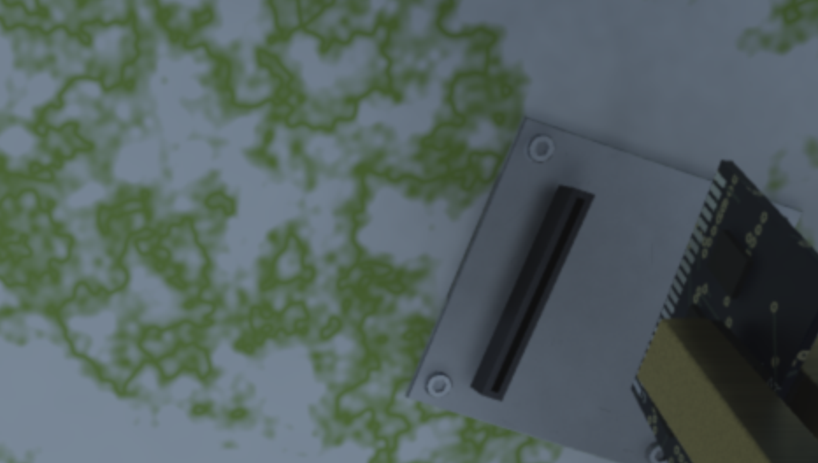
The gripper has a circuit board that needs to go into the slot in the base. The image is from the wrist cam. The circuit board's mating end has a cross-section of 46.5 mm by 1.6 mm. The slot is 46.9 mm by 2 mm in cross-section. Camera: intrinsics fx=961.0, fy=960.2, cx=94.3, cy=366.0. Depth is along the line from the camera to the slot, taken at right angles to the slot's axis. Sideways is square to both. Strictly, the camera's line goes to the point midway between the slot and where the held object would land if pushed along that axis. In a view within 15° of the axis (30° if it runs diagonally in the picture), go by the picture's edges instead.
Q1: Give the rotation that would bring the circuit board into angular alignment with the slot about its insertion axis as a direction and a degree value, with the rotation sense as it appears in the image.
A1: clockwise 18 deg
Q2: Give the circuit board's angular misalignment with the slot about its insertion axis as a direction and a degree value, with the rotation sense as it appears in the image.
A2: anticlockwise 18 deg
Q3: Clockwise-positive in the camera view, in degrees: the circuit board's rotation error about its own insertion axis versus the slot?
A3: -18°
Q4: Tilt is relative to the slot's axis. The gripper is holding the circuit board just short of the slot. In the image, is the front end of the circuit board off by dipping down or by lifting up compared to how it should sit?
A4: up
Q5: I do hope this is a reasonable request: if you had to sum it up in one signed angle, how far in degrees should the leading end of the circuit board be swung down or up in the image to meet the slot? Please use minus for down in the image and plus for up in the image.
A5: -23°
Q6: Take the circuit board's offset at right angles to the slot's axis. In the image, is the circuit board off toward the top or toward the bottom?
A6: Top
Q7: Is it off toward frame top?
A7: Yes
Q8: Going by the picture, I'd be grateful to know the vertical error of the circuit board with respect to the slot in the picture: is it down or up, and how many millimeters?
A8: Up, 12.1 mm
